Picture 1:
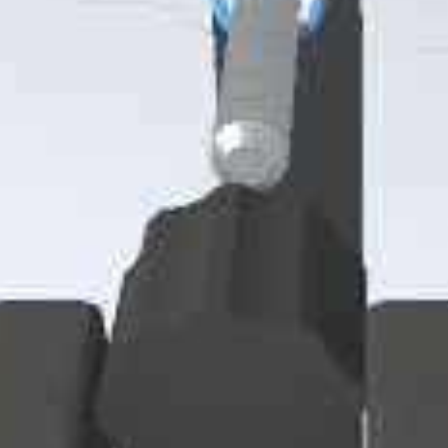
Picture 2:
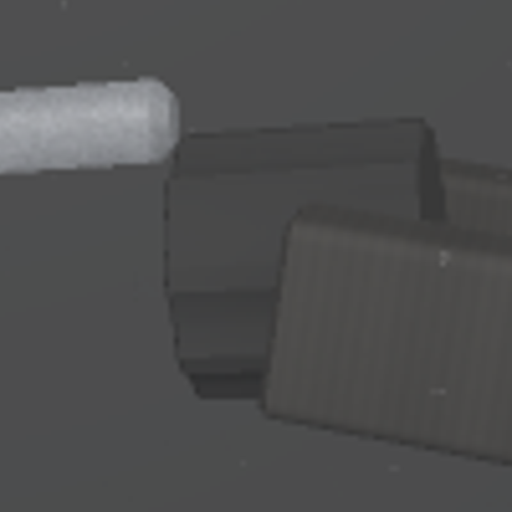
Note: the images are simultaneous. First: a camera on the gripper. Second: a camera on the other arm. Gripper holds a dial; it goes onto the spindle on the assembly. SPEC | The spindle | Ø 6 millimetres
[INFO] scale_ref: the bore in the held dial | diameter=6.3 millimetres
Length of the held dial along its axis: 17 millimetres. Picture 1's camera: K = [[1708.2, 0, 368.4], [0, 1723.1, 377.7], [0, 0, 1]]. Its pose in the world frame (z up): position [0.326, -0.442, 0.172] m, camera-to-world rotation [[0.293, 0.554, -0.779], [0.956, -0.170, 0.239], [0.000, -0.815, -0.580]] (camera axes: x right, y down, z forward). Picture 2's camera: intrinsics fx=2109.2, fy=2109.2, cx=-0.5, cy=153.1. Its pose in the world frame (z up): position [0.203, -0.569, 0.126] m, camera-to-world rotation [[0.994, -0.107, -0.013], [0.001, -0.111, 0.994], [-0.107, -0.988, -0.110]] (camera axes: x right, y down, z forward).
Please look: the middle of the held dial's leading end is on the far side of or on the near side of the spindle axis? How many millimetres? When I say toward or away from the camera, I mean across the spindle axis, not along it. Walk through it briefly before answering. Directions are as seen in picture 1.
Picture 1: leading end at (246, 289), spindle at (247, 164)
Picture 2: leading end at (193, 266), spindle at (174, 119)
Let g be the gap along the axis, d the offset away from picture 1's camera, and s the offset to the right in picture 1
s ≈ 1.0 mm
In picture 1 it looks 9.6 mm out along the axis: 0.48 g + 0.88 d - 0.01 s = 9.6
In picture 2 it looks 0.6 mm out along the axis: 0.97 g - 0.01 d + 0.22 s = 0.6
Solving: g = 0.5 mm, d = 10.6 mm
So: Far side, 10.6 mm
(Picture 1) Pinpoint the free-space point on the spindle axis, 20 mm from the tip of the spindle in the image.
(230, 311)
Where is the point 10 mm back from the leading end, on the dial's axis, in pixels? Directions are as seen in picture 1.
(238, 363)
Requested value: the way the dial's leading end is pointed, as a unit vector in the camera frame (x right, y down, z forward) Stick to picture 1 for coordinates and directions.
[0.00, -0.58, 0.81]
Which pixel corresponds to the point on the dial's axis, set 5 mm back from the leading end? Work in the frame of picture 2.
(261, 263)
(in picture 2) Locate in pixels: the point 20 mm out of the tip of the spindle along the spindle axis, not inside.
(456, 97)
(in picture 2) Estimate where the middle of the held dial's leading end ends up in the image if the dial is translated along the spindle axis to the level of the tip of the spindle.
(187, 267)
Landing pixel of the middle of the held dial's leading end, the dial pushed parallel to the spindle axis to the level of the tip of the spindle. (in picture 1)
(246, 286)
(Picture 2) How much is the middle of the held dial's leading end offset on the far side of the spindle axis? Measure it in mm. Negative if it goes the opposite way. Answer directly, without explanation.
1.0
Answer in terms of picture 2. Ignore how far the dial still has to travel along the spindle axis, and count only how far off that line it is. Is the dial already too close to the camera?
No
